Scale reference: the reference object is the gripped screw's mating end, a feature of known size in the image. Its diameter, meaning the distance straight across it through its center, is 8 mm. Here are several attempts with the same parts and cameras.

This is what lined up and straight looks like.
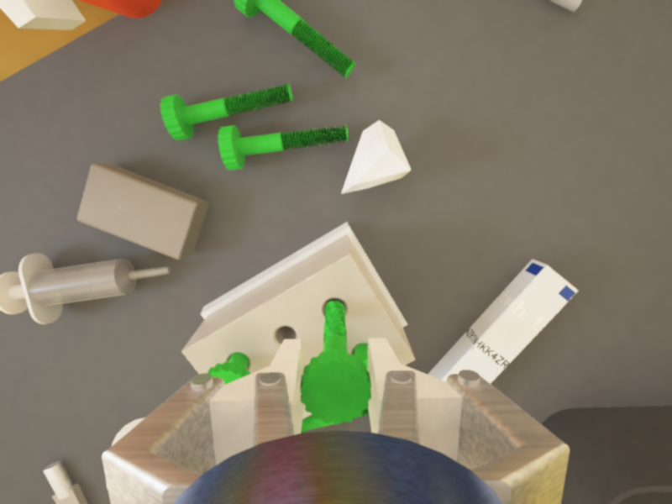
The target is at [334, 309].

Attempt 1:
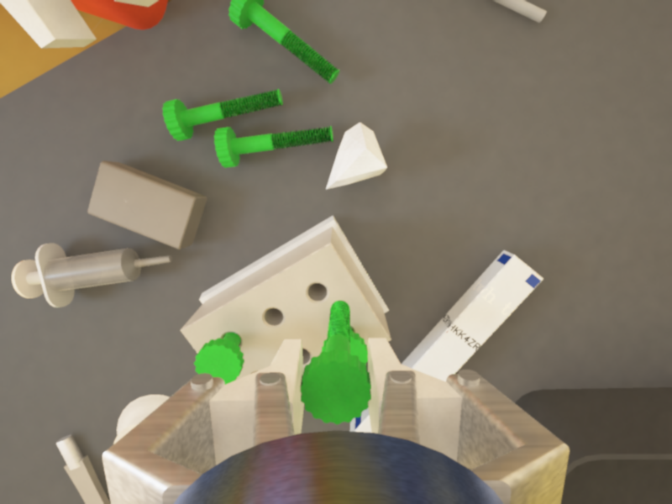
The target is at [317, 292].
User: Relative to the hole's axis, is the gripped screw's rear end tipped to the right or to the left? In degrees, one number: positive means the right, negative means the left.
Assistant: -1
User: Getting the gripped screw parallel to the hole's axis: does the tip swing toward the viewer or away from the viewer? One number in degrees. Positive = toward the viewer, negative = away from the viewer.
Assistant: 0
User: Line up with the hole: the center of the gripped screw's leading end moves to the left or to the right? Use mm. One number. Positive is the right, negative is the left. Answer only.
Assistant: -10
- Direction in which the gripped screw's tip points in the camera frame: [0.03, -0.26, 0.97]

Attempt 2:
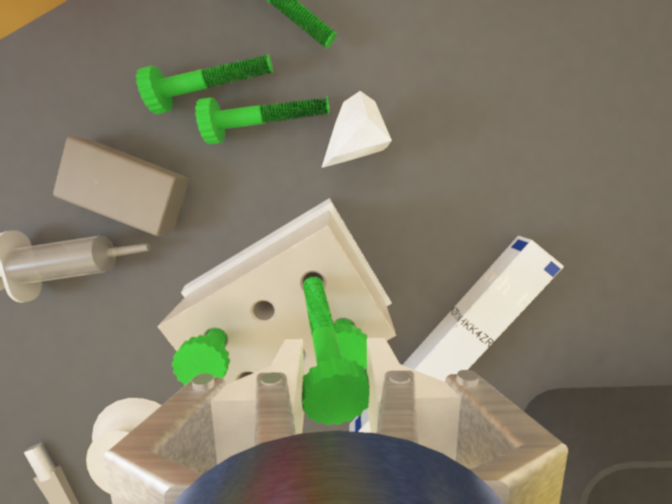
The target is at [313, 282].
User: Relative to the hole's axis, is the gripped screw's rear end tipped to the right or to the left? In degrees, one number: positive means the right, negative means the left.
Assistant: 11
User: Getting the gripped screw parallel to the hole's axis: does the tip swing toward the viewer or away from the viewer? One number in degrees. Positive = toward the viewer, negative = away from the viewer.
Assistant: -12
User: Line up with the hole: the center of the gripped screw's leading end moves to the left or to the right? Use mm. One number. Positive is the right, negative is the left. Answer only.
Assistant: 0
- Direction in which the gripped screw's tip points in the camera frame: [-0.17, -0.48, 0.86]

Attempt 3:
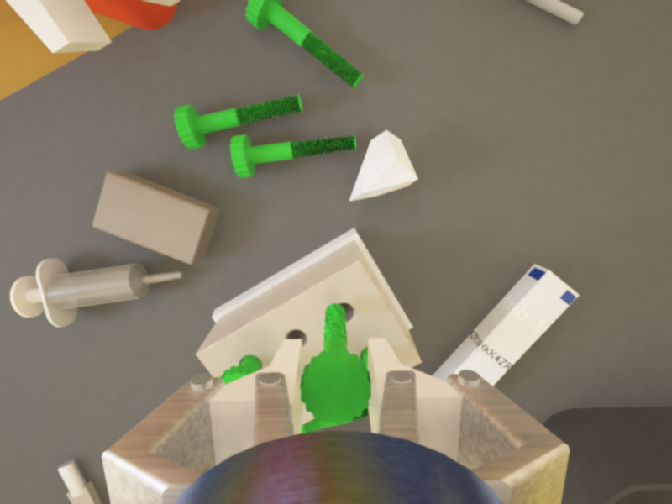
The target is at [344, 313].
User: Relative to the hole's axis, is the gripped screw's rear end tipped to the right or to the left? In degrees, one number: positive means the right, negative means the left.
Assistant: 0
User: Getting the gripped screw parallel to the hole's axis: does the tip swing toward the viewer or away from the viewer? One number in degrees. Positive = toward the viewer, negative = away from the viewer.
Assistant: 2
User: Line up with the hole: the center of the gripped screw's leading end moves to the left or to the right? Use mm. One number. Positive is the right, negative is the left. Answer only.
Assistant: 4
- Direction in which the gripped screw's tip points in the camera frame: [-0.01, -0.23, 0.97]
